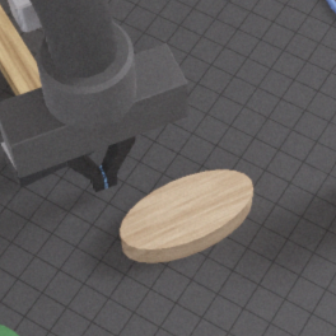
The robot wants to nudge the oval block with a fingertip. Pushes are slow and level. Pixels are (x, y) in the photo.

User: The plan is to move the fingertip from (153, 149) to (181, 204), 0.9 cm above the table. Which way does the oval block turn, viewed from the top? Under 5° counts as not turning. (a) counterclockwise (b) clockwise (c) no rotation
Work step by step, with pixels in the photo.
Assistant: In the photo, it goes mostly down.
The center of mass is at (187, 215).
The push's line passes through the center of mass.
Pushing down, through the center of mass, slides it with almost no turn.
Answer: c
